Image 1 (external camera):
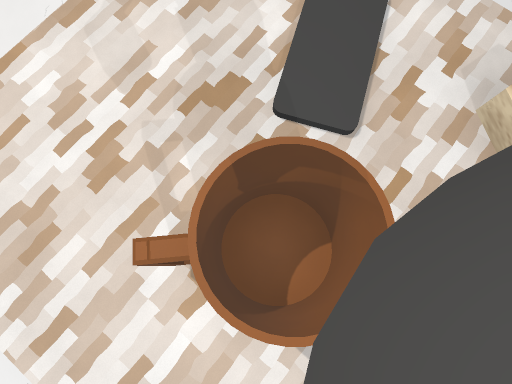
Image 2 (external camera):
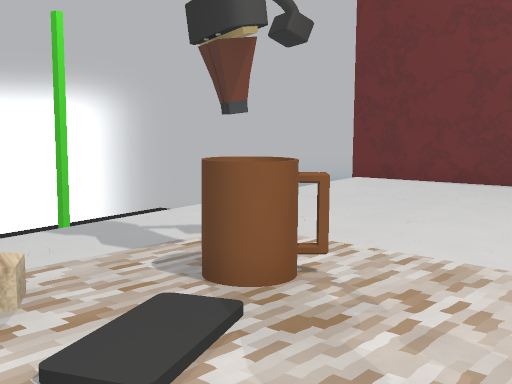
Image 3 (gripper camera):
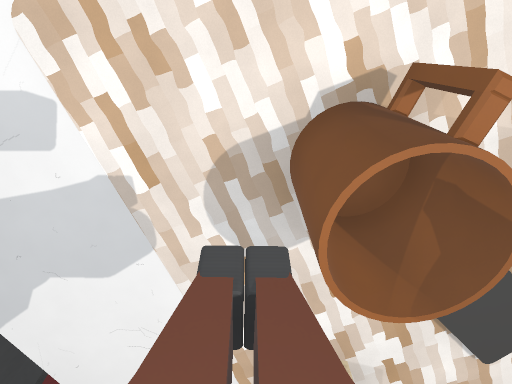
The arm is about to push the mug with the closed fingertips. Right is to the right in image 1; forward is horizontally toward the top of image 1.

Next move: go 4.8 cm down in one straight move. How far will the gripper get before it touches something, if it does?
All the way
